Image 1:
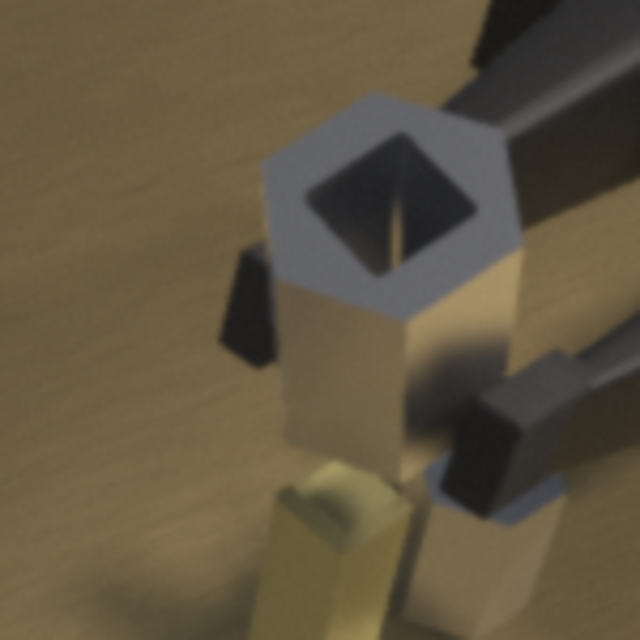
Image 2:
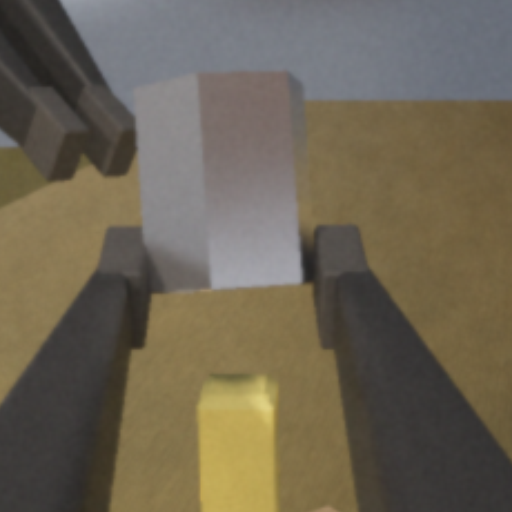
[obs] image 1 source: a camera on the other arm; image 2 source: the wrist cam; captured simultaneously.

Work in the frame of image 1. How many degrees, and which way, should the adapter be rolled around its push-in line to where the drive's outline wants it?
7° counterclockwise.

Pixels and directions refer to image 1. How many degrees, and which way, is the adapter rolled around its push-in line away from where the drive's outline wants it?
7° clockwise.

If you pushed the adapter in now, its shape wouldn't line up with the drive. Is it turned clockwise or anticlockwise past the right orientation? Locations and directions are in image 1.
It's turned clockwise past it.

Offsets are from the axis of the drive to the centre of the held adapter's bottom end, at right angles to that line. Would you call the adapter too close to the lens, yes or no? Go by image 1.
No

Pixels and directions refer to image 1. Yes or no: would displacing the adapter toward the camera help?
Yes

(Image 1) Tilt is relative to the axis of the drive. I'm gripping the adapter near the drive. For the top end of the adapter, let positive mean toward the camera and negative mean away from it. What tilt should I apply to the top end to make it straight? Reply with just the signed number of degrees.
-15

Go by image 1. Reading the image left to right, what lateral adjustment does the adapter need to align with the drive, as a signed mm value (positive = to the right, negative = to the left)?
-1.5 mm

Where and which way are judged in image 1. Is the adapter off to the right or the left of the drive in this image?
The right

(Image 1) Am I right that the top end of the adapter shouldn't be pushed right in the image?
No
